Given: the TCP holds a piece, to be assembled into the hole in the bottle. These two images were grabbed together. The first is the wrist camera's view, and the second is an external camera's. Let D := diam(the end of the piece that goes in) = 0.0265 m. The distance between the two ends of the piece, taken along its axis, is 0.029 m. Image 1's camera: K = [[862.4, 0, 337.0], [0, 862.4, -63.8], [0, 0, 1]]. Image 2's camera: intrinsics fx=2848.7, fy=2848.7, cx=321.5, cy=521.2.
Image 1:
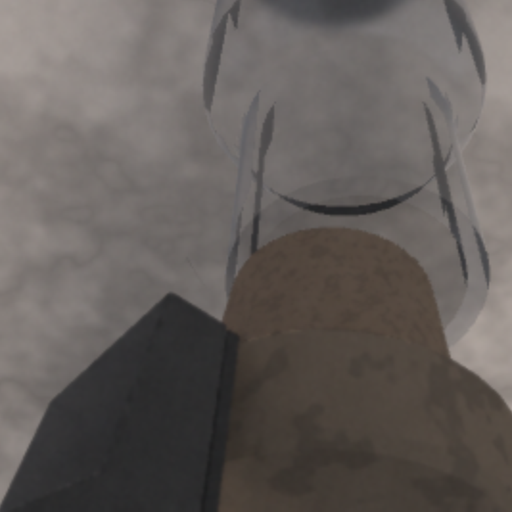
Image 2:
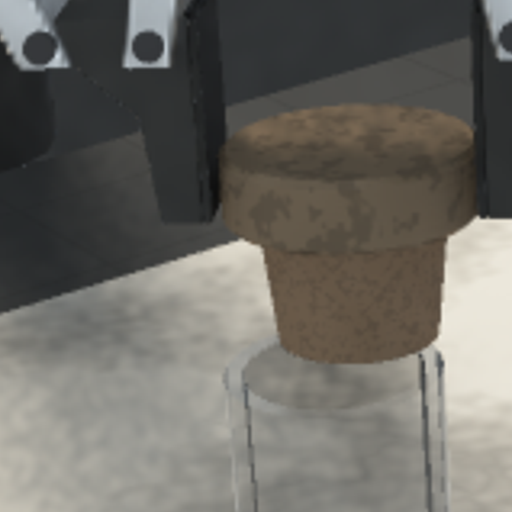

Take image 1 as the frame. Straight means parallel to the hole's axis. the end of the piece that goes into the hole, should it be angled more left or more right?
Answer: left
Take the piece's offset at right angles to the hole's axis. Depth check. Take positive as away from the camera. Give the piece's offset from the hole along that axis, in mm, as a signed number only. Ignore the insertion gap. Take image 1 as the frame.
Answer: -2.5
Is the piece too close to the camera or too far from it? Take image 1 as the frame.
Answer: Too close
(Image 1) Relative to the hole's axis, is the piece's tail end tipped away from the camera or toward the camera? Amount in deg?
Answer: Away, 2°
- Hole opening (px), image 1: (358, 284)
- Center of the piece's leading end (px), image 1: (332, 304)
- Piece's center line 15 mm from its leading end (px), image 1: (329, 428)
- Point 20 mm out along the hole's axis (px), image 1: (368, 435)
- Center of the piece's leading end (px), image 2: (359, 333)
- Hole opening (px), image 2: (333, 369)
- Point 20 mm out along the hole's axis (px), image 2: (324, 242)
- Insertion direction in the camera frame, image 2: [0.06, 0.88, 0.47]
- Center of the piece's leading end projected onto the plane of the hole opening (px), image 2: (361, 368)
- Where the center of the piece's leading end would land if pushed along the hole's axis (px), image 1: (331, 269)
